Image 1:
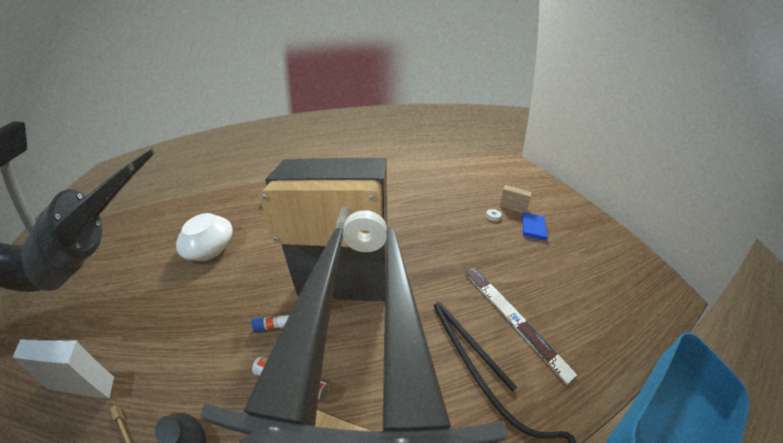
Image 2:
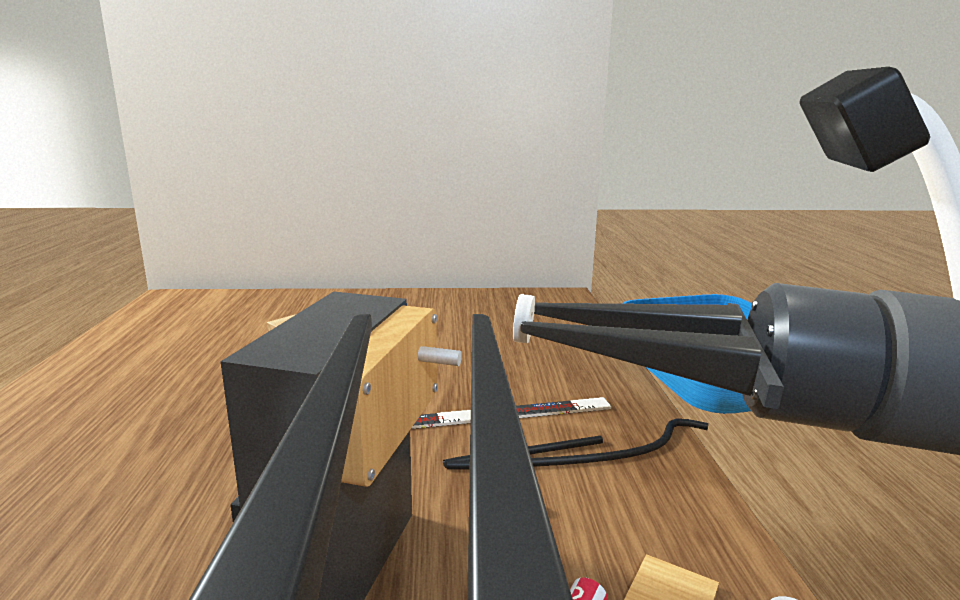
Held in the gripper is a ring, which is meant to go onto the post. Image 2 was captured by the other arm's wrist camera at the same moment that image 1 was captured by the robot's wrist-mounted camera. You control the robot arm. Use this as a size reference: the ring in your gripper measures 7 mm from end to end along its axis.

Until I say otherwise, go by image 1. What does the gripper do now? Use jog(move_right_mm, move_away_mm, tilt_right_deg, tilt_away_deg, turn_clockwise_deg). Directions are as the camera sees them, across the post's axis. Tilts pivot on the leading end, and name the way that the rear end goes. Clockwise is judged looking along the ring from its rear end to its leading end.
jog(-14.7, 21.6, -3, -2, 0)
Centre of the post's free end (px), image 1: [340, 226]
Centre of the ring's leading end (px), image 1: [365, 228]
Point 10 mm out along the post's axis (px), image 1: [338, 235]
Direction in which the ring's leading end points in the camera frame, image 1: [0.00, -0.60, 0.80]
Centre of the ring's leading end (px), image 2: [517, 317]
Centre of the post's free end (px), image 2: [459, 358]
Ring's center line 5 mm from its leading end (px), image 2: [527, 319]
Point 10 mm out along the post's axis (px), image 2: [479, 360]
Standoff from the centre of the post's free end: 24 mm
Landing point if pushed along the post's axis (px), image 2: [471, 313]
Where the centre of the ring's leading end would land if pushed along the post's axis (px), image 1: [369, 206]
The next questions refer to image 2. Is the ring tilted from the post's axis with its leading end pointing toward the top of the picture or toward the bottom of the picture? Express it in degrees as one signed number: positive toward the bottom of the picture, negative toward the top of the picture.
-2
